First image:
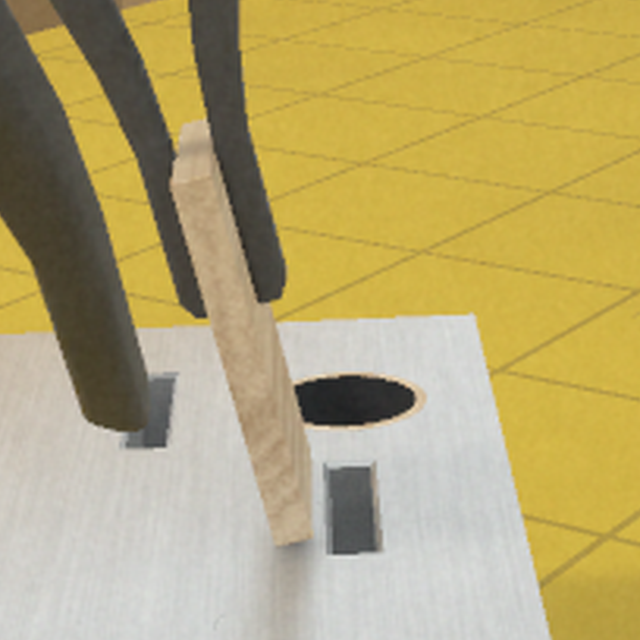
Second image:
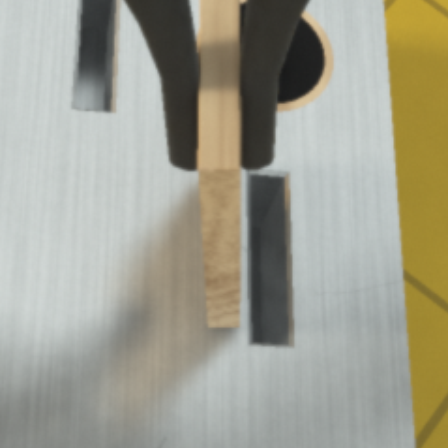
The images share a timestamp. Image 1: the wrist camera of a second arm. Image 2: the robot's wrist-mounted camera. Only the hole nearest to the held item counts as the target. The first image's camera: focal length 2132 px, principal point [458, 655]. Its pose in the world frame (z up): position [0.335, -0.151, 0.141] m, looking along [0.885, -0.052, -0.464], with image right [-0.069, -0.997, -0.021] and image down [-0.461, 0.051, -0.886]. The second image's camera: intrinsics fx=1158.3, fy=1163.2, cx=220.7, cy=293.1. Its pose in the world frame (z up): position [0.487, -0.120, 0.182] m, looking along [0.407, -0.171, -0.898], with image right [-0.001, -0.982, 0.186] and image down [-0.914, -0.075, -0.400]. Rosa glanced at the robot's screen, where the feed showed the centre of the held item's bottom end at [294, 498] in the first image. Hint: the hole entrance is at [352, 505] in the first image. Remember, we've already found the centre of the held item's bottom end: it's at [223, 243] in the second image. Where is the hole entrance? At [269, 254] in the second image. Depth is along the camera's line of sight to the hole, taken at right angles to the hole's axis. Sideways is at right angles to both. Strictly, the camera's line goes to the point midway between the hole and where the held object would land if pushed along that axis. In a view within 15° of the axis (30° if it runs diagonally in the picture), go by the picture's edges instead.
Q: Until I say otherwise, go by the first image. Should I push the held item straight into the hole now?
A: No. Swing the held item's upper end 11 deg right, pivoting on its tip. Move the held item 6.4 mm right and 0.8 mm closer to the camera. Then push it straight in.

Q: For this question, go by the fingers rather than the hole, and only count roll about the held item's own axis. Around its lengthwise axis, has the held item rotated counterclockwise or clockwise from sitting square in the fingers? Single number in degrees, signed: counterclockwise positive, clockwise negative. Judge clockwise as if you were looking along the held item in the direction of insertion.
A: 0

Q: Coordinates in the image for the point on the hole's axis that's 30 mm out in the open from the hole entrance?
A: [339, 243]

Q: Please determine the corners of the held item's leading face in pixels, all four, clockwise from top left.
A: [277, 461], [311, 453], [313, 539], [275, 548]

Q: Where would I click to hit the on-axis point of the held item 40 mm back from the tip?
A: [196, 152]

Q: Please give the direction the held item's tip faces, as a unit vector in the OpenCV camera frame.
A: [0.22, 0.86, 0.46]

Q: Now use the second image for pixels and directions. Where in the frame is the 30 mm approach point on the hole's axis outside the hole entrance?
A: [330, 138]

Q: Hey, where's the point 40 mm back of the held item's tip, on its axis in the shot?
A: [219, 66]

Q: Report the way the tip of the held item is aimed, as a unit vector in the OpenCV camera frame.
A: [0.01, 0.41, 0.91]

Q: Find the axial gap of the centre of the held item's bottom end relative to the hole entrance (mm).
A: 0.8 mm

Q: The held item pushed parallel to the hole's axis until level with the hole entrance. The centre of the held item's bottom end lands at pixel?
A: [222, 245]

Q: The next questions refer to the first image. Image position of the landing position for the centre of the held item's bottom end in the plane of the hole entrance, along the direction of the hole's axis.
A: [294, 504]
